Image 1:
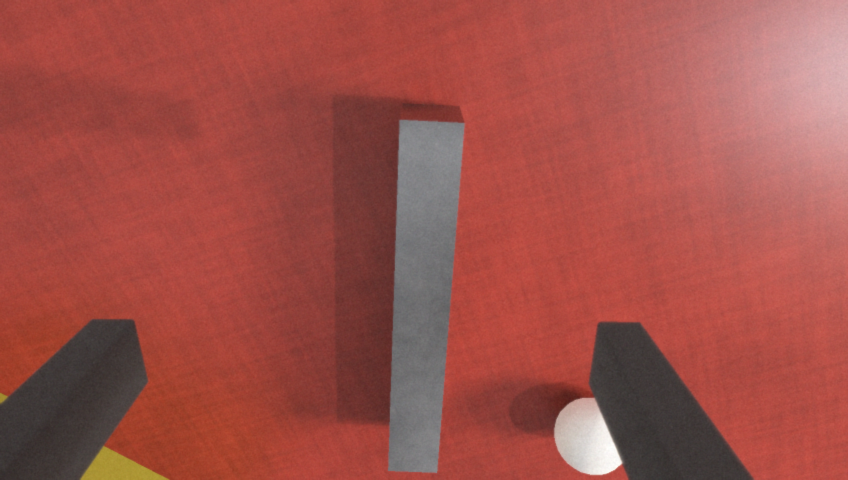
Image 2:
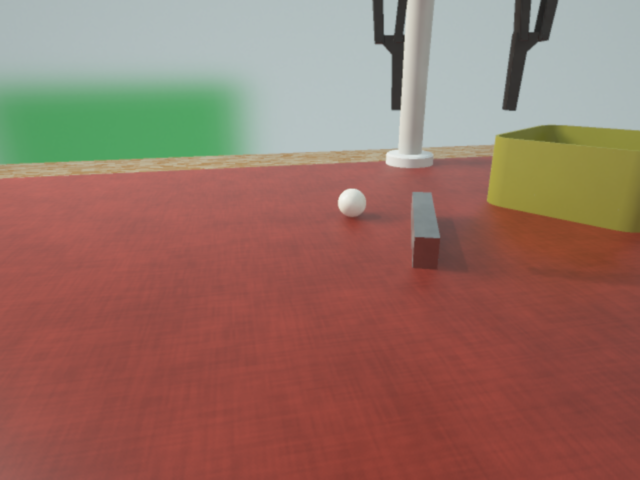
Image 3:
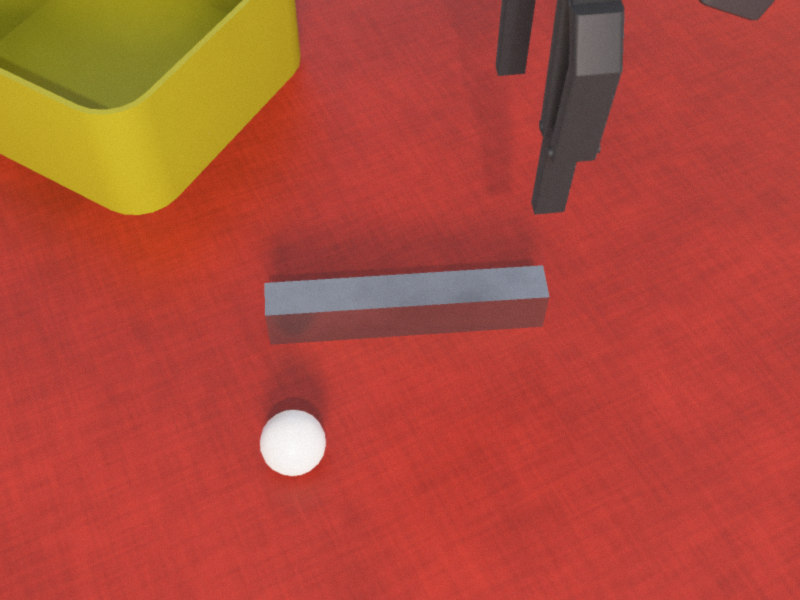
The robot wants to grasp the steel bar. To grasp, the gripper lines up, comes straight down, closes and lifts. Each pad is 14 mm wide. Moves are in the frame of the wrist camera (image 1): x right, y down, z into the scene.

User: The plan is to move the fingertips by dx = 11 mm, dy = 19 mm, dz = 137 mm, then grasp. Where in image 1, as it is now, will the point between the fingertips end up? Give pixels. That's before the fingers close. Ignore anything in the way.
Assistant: (425, 333)

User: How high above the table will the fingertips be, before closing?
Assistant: 20 mm

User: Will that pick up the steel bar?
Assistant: Yes
